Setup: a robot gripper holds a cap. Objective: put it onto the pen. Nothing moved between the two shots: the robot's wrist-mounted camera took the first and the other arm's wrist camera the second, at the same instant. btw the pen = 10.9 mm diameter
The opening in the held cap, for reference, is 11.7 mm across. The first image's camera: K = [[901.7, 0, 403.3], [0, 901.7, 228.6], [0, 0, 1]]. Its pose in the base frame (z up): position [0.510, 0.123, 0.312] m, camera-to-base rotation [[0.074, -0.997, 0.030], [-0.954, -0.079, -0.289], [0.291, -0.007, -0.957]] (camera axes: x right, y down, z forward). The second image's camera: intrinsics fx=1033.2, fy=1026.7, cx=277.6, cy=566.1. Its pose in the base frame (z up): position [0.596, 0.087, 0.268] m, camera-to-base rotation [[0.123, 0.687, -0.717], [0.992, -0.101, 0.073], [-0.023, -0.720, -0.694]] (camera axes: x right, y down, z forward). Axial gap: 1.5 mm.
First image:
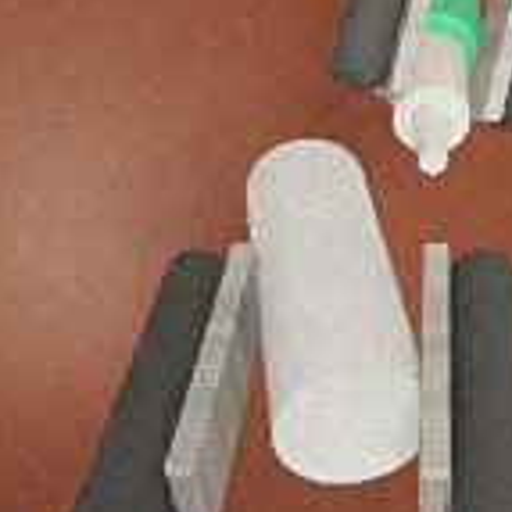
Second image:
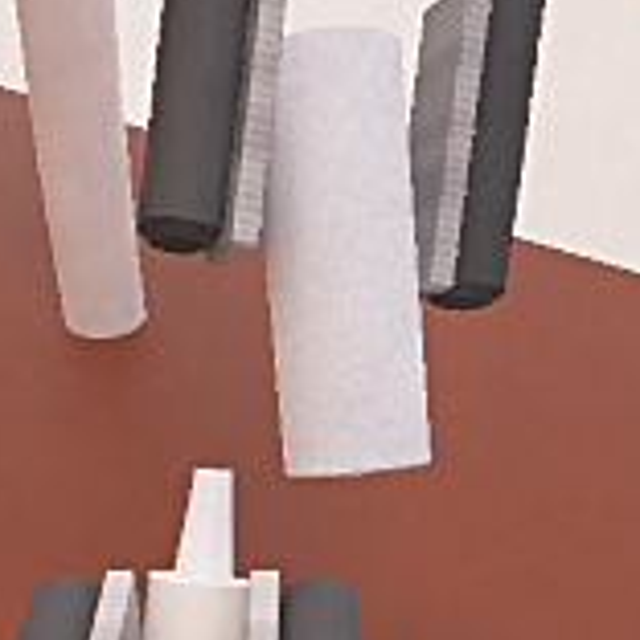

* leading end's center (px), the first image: (306, 189)
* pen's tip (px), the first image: (433, 161)
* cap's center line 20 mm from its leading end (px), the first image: (327, 292)
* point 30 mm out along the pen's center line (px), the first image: (439, 330)
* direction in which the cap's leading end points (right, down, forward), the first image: [-0.20, -0.57, 0.80]
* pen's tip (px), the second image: (213, 470)
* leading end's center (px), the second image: (357, 469)
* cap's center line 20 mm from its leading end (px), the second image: (341, 262)
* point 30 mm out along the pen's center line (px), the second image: (245, 135)
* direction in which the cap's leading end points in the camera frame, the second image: [0.09, 0.98, 0.15]
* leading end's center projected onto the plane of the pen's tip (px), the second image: (356, 485)
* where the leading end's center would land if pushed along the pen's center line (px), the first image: (307, 182)

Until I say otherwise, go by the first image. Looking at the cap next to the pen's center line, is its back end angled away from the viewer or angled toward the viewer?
toward

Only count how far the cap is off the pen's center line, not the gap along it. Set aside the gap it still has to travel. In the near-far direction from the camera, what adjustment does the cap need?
Move it nearer the camera.

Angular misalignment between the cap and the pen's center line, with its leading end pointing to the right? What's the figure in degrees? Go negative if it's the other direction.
-11.7

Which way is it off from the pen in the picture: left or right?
Left

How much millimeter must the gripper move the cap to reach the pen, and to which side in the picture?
15.2 mm to the right

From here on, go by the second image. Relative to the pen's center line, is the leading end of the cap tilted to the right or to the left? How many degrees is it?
right, 10.9 degrees

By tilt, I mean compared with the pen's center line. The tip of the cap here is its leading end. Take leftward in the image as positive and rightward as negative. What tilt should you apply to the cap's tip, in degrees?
10.9°
